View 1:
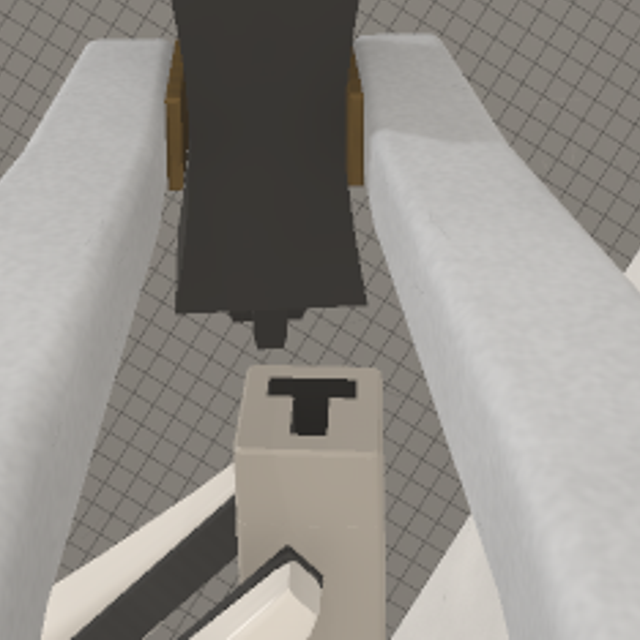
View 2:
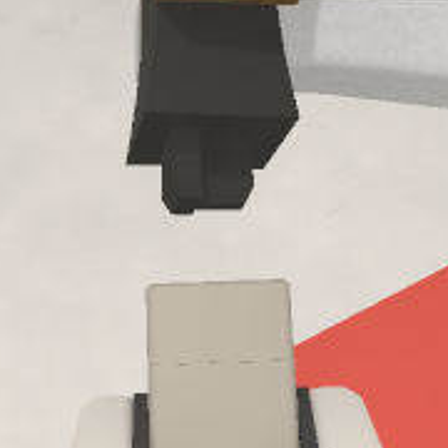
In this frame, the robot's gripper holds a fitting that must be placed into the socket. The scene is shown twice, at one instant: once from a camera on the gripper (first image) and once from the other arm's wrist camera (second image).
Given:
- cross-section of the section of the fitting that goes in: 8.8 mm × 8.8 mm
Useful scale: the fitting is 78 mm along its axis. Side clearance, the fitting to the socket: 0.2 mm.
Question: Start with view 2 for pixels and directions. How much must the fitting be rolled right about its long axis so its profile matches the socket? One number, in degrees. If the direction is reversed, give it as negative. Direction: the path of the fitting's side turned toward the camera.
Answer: -8.2

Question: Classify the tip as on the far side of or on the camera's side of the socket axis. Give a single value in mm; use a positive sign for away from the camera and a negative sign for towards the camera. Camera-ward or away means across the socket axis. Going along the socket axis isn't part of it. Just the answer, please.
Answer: -4.1

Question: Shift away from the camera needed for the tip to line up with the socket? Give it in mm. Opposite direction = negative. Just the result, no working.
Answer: 4.1

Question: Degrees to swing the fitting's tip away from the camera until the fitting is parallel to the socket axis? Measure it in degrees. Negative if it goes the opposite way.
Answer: 1.1

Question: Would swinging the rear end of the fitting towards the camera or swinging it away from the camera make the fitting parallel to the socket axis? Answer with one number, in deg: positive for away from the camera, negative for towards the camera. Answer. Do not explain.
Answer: -1.1

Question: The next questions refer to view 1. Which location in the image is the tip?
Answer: (268, 328)

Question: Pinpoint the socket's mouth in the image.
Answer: (310, 405)

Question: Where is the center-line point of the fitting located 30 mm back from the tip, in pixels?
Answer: (263, 50)

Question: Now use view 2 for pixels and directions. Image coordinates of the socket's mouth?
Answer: (216, 293)

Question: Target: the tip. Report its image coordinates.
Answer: (209, 206)

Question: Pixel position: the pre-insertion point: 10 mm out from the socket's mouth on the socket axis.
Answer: (212, 200)

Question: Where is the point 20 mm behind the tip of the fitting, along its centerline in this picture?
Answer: (206, 29)

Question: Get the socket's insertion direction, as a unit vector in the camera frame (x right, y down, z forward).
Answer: [0.04, 0.94, -0.33]

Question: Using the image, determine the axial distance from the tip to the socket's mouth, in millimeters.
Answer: 8.3 mm

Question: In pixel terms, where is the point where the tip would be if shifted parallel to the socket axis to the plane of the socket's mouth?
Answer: (212, 286)

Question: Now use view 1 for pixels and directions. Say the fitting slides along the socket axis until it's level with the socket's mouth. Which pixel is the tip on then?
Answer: (271, 401)
